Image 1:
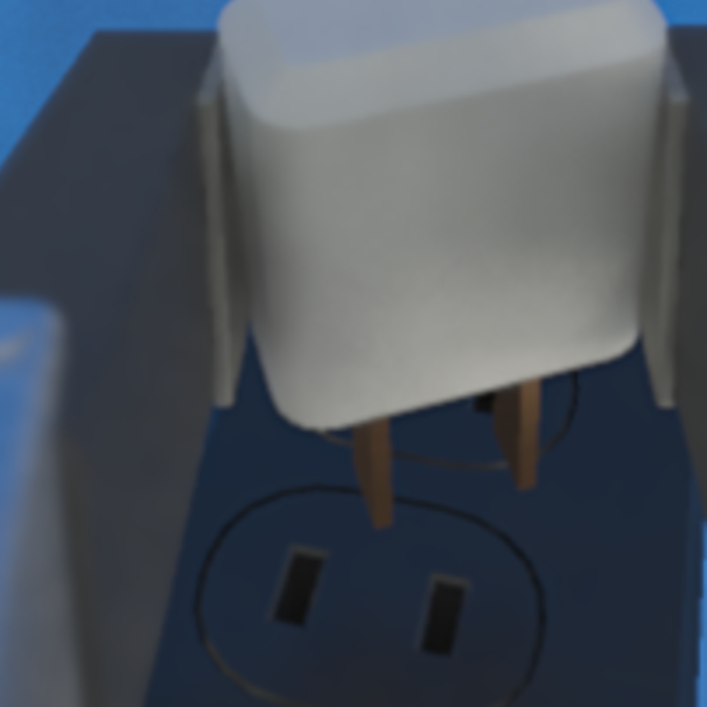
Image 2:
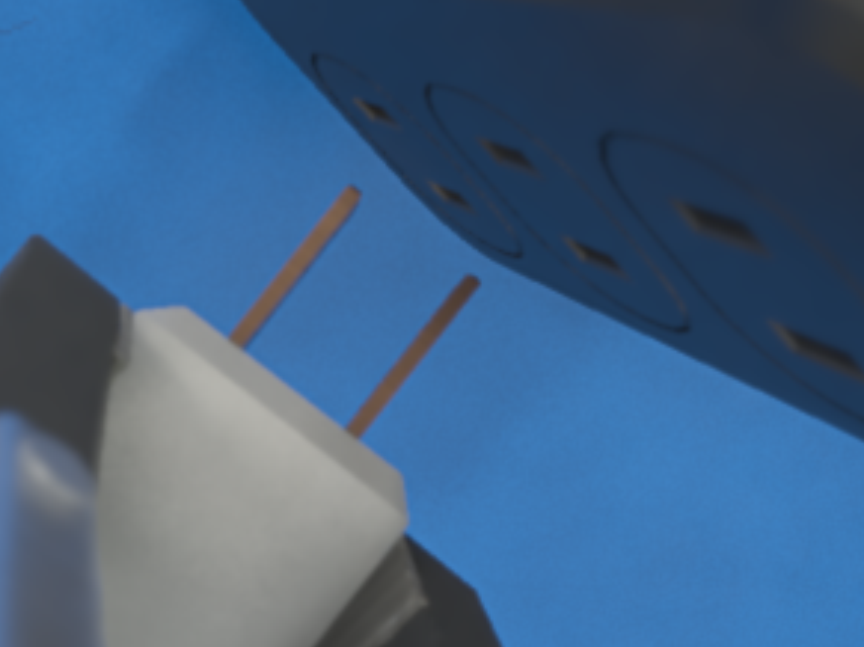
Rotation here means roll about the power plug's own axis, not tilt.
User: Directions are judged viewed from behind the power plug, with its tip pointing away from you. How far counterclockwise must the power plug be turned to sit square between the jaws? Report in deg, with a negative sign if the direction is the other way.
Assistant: -17.8
